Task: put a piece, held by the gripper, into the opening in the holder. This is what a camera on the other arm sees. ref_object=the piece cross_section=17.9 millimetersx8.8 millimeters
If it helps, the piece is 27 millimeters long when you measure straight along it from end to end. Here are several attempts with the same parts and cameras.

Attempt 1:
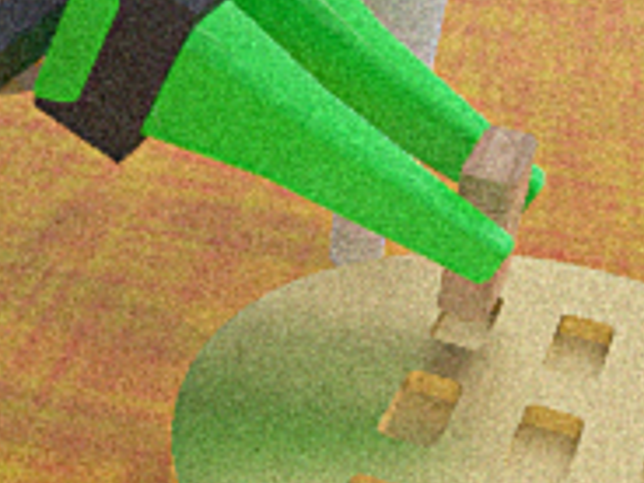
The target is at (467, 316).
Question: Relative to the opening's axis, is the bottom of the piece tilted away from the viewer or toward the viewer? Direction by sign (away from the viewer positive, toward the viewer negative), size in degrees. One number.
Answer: 0
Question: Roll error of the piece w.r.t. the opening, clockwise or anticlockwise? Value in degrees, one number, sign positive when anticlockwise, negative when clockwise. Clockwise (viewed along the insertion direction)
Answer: 0
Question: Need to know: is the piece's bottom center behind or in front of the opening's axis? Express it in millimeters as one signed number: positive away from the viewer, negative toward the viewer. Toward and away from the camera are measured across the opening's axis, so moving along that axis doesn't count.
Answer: 0.0
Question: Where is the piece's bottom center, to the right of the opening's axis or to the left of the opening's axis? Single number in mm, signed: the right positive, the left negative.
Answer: 0.0
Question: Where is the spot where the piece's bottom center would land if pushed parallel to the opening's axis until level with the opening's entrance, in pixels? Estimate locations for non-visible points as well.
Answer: (467, 316)
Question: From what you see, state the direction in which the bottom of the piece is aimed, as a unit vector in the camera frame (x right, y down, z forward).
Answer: [-0.06, 0.80, 0.60]

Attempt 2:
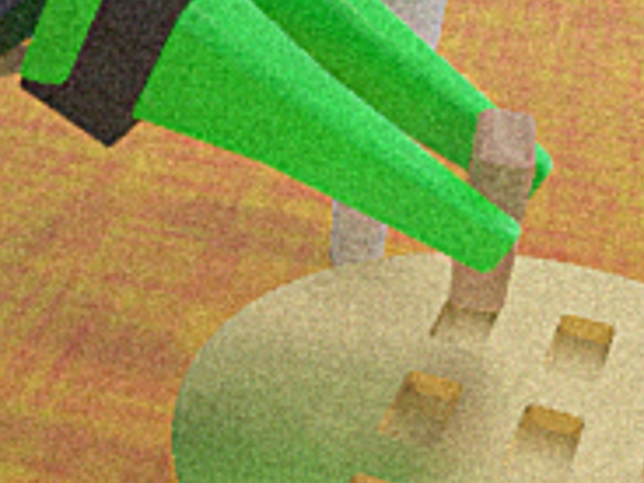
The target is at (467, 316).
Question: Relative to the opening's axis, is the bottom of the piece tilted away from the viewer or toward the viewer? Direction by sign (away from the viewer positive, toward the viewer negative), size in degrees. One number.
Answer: 0
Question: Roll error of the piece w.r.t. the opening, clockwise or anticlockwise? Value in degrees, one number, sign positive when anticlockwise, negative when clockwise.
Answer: 13
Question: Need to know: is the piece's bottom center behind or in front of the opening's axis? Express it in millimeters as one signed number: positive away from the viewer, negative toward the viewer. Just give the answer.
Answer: -5.3
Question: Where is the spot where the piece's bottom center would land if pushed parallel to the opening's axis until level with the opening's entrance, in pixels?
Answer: (466, 333)
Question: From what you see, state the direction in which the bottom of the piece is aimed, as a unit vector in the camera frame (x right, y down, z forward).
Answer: [-0.06, 0.80, 0.60]

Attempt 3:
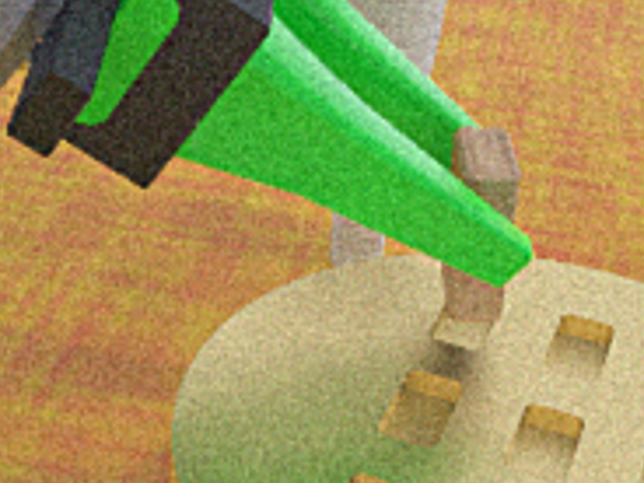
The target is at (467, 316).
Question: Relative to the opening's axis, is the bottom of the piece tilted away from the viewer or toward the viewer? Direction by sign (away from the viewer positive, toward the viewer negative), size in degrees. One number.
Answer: -1
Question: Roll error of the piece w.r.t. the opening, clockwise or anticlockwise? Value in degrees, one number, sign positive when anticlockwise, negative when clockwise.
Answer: 20
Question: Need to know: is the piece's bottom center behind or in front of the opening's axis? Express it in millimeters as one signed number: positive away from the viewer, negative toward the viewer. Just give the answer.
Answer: -2.6
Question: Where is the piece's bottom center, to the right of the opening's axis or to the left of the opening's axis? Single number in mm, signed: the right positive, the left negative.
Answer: -0.3
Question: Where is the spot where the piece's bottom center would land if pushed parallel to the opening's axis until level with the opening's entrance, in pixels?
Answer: (464, 324)
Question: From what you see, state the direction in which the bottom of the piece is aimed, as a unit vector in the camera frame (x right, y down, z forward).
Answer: [0.00, 0.81, 0.58]

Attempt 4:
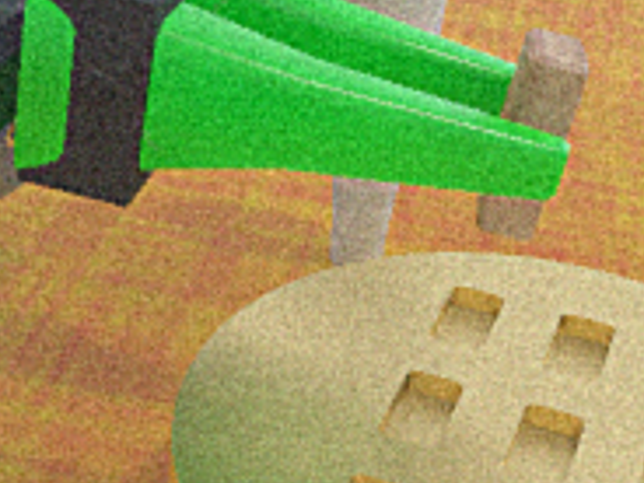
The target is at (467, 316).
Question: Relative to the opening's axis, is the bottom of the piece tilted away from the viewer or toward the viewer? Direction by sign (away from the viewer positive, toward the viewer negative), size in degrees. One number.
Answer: -8
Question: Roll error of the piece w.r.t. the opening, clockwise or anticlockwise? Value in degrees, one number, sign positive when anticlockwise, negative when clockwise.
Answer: 11
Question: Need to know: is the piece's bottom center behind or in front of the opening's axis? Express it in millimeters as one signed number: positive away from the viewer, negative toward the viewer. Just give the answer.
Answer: -11.0
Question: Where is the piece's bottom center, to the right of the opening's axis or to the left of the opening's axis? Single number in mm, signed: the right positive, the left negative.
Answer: 2.3
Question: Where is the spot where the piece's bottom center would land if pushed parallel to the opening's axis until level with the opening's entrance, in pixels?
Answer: (473, 354)
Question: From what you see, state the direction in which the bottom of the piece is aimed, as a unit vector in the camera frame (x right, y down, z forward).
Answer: [-0.19, 0.84, 0.50]

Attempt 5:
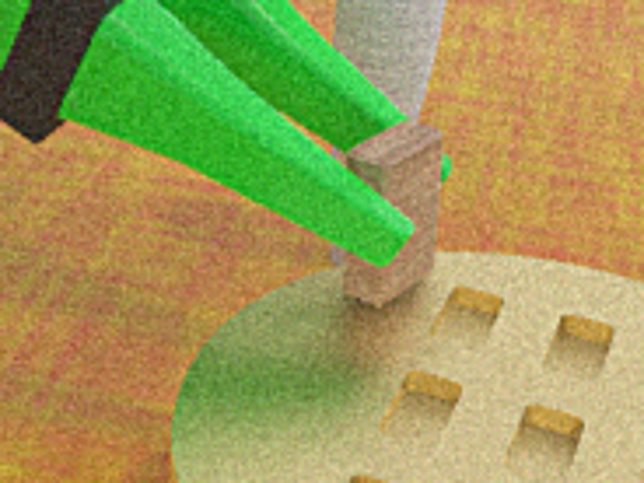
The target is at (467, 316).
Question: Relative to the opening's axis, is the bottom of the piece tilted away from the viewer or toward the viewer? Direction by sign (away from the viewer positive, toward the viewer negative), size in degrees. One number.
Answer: -3
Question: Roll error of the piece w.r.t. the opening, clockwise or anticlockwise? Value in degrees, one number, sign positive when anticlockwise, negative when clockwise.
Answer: -17
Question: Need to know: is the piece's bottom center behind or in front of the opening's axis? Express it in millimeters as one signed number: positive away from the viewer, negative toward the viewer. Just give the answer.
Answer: 5.6
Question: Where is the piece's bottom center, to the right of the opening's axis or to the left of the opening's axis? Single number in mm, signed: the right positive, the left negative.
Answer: -14.3
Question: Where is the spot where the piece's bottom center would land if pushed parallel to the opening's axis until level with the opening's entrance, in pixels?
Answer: (389, 285)
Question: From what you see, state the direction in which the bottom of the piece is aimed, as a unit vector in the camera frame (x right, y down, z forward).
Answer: [0.02, 0.84, 0.54]

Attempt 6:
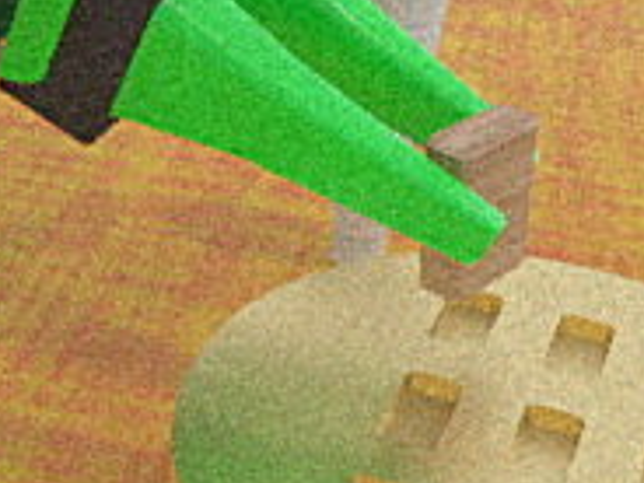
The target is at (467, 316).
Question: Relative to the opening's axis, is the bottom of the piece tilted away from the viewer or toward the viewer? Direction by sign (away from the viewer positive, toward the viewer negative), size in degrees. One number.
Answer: 3
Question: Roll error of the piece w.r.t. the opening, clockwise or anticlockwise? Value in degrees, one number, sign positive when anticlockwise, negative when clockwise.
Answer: -26
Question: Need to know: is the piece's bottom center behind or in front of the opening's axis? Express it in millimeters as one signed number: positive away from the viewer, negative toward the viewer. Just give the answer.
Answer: -6.3
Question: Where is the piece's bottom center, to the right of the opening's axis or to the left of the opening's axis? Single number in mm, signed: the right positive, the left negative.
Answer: -0.7
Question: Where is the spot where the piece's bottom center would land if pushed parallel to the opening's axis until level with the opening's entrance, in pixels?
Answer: (459, 335)
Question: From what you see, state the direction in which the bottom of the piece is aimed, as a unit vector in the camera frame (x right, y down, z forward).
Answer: [0.05, 0.78, 0.62]

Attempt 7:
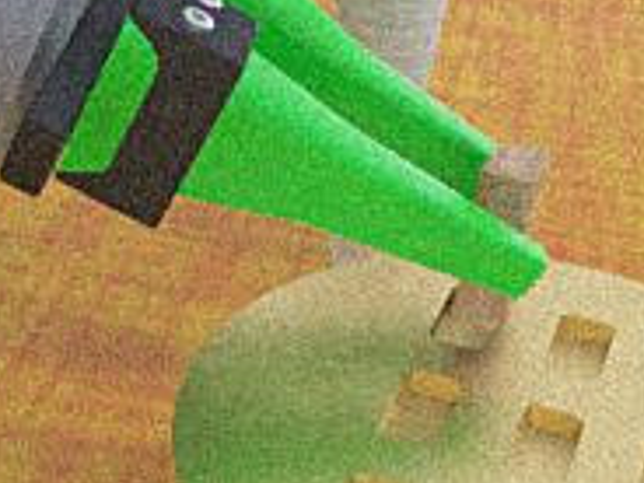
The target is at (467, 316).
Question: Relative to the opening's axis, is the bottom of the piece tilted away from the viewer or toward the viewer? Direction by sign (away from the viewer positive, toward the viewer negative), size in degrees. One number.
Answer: -10
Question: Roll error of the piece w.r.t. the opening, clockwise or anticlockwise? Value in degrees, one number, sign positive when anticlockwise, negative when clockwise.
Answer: 1
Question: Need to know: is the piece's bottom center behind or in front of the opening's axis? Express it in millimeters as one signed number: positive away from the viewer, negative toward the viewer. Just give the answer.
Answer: -0.2
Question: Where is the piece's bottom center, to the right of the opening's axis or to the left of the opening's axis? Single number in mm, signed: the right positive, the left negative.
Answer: 2.4
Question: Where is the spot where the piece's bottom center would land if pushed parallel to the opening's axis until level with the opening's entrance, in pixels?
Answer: (481, 319)
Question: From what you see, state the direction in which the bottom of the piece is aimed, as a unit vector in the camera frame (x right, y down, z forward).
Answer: [-0.12, 0.88, 0.47]

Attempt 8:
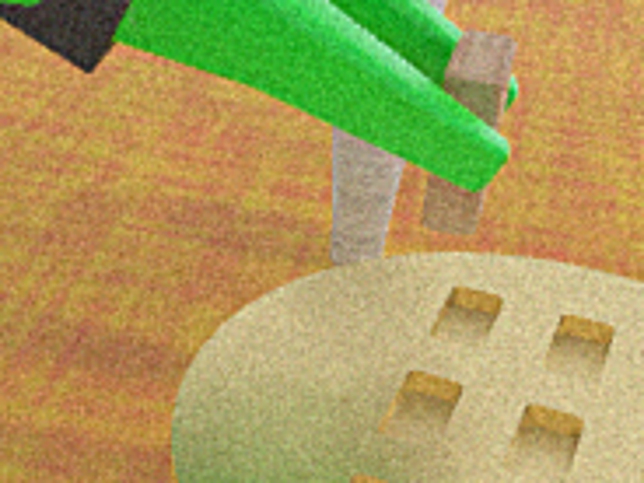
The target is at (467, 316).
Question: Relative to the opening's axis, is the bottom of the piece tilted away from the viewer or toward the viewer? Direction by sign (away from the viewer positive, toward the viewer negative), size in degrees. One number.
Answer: 0
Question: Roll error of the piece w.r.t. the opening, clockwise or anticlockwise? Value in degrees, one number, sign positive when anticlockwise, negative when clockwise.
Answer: 6
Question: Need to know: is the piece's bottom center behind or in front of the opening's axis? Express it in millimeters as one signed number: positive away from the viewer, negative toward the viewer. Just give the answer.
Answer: -1.5
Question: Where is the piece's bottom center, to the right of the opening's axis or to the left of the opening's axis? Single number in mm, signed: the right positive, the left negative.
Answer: -5.6
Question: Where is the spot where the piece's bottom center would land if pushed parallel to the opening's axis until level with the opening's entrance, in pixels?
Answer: (434, 315)
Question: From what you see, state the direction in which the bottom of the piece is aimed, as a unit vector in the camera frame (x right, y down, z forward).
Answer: [-0.06, 0.80, 0.60]
